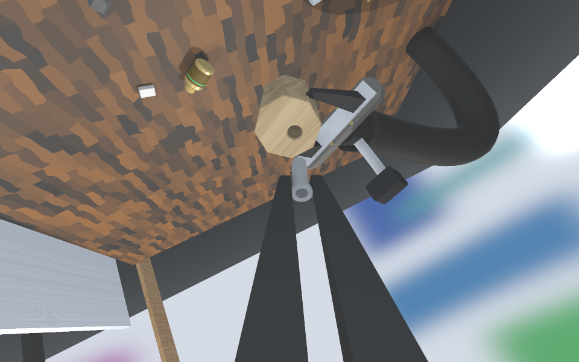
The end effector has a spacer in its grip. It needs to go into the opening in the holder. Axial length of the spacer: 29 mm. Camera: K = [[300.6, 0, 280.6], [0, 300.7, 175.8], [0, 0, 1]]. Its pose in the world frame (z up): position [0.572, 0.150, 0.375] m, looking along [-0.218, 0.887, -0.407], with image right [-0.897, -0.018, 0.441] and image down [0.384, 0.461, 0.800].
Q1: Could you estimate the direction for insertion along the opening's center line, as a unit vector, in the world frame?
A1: [-0.39, 0.52, -0.76]
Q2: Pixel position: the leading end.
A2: (298, 163)
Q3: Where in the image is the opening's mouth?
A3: (294, 132)
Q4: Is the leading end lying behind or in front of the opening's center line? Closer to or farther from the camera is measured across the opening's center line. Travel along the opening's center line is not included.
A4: in front
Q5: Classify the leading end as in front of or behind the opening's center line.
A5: in front
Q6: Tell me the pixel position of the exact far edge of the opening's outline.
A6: (295, 139)
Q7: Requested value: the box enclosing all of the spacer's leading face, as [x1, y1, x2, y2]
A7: [291, 157, 306, 169]
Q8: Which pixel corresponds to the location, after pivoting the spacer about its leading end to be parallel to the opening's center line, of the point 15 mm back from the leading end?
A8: (299, 175)
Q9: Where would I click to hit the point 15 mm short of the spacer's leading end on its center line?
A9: (300, 177)
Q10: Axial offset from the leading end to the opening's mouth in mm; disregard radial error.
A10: 62.2 mm
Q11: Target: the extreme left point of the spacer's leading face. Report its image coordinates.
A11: (291, 163)
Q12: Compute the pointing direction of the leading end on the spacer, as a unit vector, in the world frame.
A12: [-0.40, 0.44, -0.80]
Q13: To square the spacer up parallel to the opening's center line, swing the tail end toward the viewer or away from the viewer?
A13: toward
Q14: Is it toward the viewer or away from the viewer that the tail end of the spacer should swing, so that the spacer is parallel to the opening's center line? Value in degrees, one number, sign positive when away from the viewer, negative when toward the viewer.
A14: -4.8
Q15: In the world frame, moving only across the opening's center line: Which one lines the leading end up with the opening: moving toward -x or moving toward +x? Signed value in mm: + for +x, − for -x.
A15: 1.8
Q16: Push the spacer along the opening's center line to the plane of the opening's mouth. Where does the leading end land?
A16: (295, 125)
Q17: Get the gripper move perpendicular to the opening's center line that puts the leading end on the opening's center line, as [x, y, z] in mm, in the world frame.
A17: [1.8, 5.1, 2.6]
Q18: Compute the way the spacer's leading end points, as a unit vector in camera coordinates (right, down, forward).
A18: [-0.01, -0.59, 0.81]
